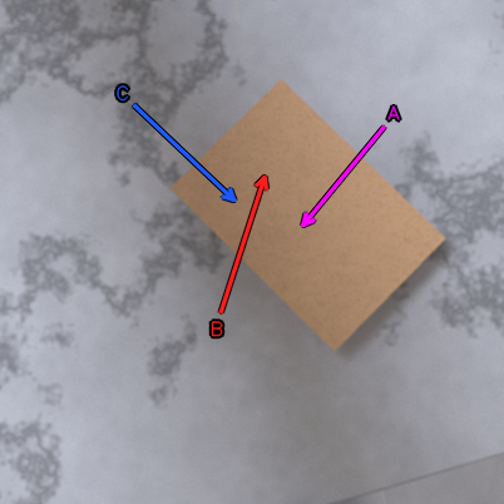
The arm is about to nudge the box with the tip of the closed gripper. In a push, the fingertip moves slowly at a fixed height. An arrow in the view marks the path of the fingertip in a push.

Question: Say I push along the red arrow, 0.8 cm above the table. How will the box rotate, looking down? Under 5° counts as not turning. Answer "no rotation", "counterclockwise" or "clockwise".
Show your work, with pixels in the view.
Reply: The push goes from [221, 311] to [264, 177].
In the view, it goes mostly up.
The center of mass is at [308, 217].
The push's line passes left of the center of mass.
Pushing up, left of the center of mass, turns it clockwise.
Answer: clockwise
